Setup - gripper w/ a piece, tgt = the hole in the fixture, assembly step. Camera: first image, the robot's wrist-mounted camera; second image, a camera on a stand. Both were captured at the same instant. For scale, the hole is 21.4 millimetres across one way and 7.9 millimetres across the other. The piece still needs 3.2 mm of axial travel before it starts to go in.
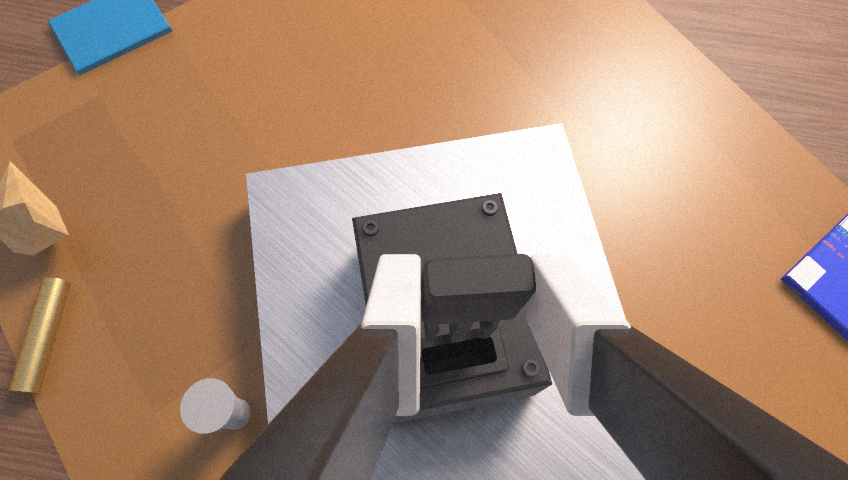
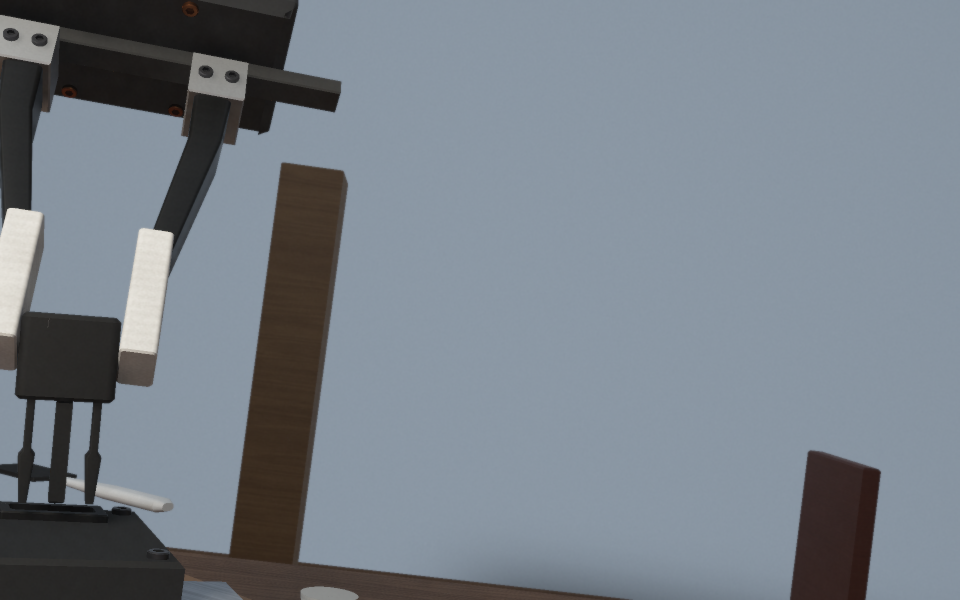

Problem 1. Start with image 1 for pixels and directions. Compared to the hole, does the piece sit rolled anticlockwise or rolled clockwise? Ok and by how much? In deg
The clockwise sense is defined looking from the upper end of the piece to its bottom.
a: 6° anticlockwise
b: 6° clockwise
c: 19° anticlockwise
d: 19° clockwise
b
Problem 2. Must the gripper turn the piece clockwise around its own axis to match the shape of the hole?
No
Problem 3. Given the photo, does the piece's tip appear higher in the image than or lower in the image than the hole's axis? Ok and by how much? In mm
7 mm higher
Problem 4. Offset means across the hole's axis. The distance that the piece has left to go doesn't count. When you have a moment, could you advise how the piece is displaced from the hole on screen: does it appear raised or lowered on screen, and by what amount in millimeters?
Raised, 7 mm
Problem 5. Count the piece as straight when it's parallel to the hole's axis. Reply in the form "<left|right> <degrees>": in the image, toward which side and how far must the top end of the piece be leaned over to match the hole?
left 3
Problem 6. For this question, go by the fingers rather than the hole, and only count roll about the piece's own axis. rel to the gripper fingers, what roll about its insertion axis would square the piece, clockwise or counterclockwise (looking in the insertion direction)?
clockwise
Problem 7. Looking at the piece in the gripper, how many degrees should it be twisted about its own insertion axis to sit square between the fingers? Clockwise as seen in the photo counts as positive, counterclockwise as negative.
5°
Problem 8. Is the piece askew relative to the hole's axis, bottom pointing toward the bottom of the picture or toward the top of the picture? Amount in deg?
1° down
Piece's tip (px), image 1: [456, 328]
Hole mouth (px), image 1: [459, 355]
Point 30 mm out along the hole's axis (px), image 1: [467, 332]
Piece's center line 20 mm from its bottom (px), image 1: [464, 310]
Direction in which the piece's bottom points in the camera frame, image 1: [-0.06, 0.38, 0.92]
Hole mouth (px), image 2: [52, 508]
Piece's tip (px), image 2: [55, 501]
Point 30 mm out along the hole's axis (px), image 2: [68, 395]
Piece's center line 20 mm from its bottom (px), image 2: [62, 423]
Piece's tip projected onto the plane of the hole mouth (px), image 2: [54, 513]
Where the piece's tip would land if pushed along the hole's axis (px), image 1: [455, 331]
